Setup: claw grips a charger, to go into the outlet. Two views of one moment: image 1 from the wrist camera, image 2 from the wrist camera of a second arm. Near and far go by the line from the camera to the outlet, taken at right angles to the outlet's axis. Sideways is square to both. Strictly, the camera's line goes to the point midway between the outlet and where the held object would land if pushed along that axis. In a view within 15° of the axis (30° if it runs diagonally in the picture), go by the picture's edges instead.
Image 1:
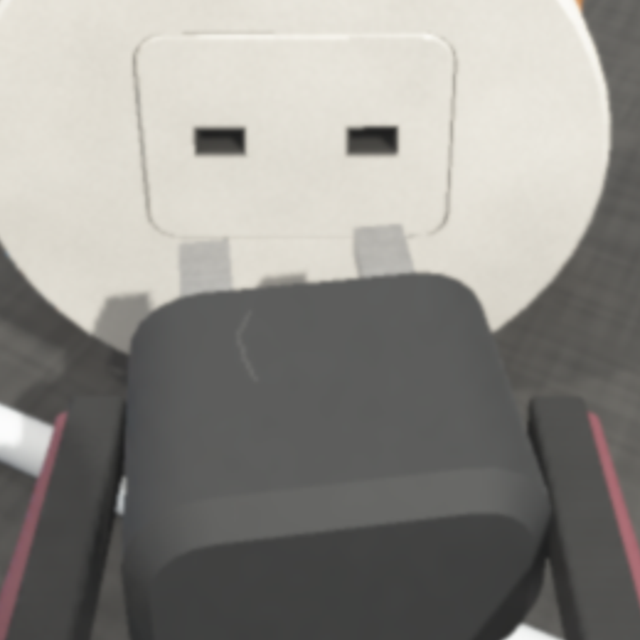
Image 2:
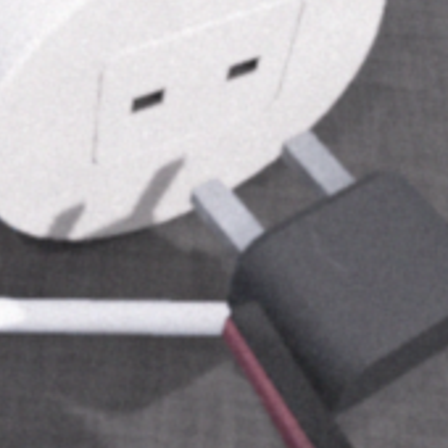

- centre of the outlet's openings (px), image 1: (296, 141)
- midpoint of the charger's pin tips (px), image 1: (291, 242)
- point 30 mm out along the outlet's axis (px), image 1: (289, 292)
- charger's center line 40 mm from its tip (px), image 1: (333, 529)
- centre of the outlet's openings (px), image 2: (196, 84)
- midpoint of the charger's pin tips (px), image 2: (247, 163)
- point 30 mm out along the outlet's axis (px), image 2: (270, 197)
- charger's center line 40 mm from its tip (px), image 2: (384, 322)
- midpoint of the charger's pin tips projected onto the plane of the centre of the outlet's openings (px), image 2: (195, 85)
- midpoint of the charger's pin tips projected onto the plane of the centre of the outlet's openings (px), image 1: (295, 141)
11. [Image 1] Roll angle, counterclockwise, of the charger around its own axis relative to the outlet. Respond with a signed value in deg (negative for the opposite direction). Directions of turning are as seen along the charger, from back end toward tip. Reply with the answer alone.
0
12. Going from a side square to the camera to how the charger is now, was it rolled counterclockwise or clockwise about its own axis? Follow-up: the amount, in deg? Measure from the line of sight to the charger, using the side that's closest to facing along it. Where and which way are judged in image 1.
clockwise, 6 degrees
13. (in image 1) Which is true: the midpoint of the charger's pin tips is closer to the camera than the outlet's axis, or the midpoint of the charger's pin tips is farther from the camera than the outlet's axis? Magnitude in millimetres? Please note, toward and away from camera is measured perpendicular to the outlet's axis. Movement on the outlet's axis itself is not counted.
farther, 0.1 mm
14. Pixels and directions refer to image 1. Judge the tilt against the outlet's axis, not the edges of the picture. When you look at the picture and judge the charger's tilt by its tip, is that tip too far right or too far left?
The tip is too far left.
